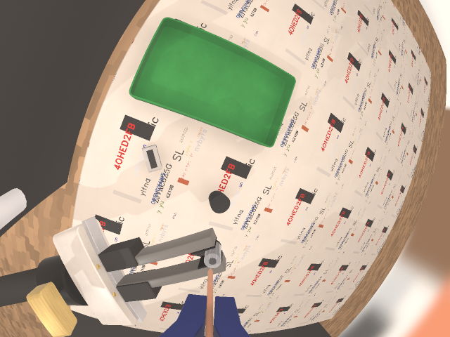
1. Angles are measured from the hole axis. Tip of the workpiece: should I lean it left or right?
Right.
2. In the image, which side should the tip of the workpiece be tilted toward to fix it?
Right
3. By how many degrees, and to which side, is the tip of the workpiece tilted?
2.0° to the left
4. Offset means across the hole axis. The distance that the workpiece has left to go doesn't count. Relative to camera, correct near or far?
Near
